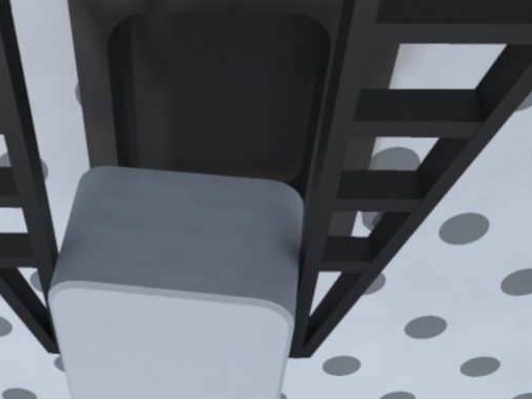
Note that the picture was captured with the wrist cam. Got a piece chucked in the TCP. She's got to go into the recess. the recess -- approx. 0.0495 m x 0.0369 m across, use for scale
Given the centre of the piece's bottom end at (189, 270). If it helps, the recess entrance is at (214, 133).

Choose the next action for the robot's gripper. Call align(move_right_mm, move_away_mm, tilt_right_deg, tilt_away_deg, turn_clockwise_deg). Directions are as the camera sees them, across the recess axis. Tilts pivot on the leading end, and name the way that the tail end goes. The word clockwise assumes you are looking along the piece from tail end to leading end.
align(4.1, -3.2, 6, 0, 0)
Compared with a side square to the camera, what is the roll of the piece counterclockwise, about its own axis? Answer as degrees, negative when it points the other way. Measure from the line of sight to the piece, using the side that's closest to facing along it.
6
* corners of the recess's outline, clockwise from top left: (103, 13), (337, 13), (300, 225), (123, 223)
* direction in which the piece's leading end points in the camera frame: [0.15, -0.84, 0.52]
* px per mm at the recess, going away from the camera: 4.2
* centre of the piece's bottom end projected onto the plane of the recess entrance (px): (192, 146)
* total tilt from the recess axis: 6°
